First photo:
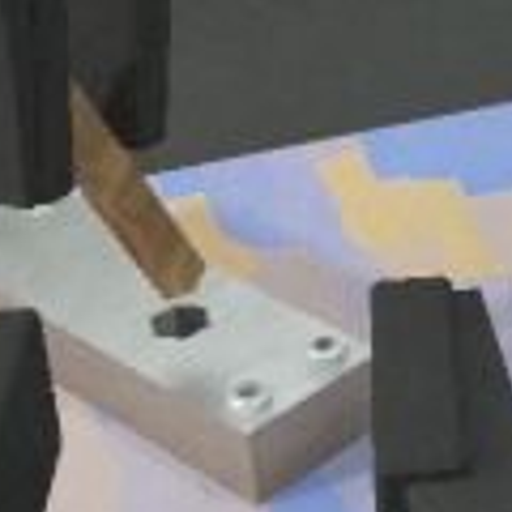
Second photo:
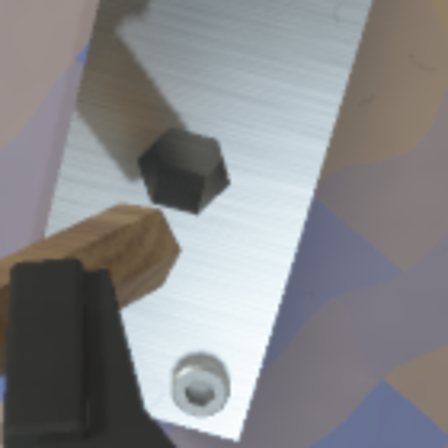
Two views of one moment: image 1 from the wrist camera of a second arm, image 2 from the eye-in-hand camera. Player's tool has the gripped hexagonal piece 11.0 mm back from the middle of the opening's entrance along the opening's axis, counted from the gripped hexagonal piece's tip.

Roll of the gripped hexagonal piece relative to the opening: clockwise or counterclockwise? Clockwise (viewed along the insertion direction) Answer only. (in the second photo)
Counterclockwise

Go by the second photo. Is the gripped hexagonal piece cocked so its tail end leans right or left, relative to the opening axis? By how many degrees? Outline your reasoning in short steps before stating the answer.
Tip at (141, 244)
10 mm back along its center line: (86, 273)
If it were straight, that would be at (128, 287)
The difference has a component of 44.6 px left
At about 10.66 px/mm, that's 44.6 / 10.66 = 4.2 mm
Its tail end leans asin(4.2 / 10) = 25° that way, so its tip points right
=> 25° left

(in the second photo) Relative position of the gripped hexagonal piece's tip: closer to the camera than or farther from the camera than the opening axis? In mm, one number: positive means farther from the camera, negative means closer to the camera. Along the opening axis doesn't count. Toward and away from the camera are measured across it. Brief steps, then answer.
The second photo: tip at (141, 244), opening at (183, 171)
The first photo: tip at (178, 275), opening at (180, 321)
Let g be the gap along the axis, d the offset away from the second photo's camera, and s the offset to the right in the second photo
s ≈ -2.0 mm
In the second photo it looks 8.0 mm out along the axis: 0.37 g + 0.93 d + 0.01 s = 8.0
In the first photo it looks 6.6 mm out along the axis: 0.84 g - 0.45 d + 0.31 s = 6.6
Solving: g = 10.9 mm, d = 4.3 mm
=> +4.3

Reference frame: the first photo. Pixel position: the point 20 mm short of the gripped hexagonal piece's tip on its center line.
(116, 192)

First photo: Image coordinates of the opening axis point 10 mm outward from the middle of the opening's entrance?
(171, 265)

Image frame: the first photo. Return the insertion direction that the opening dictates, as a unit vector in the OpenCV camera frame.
[0.09, 0.82, 0.57]

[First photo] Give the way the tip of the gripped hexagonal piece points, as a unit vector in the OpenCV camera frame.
[0.37, 0.54, 0.75]

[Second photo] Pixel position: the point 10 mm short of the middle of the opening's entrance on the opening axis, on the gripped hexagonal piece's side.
(173, 208)

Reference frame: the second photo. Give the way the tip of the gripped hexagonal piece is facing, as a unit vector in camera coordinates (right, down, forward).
[0.57, -0.30, 0.77]

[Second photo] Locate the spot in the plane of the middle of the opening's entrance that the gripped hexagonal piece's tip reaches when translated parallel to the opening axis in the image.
(154, 203)

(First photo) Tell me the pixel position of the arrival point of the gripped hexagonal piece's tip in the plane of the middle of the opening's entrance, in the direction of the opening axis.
(188, 337)
